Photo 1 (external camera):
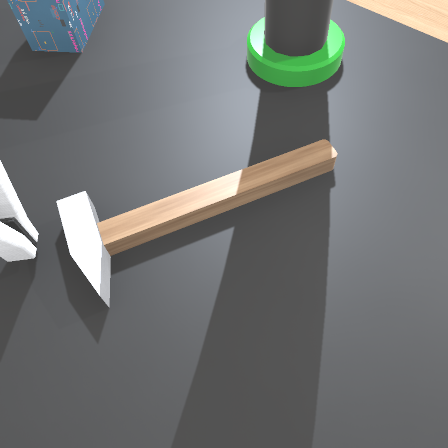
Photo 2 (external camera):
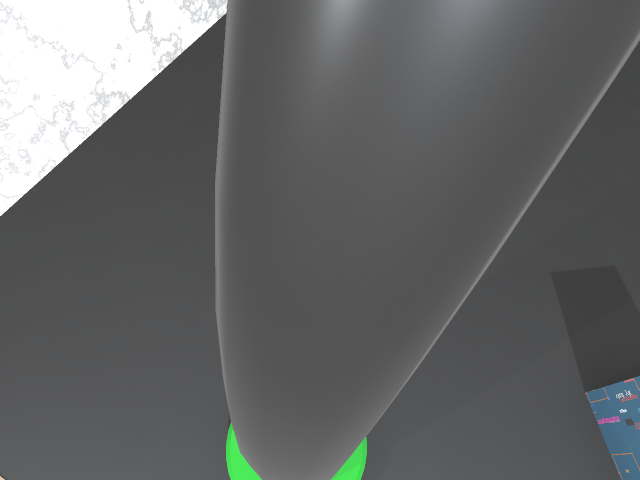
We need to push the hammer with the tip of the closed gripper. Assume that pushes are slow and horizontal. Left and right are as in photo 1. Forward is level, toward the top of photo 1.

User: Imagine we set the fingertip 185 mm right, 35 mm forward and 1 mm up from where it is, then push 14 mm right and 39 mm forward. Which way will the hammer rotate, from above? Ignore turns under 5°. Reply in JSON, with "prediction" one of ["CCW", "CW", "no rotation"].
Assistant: {"prediction": "CCW"}
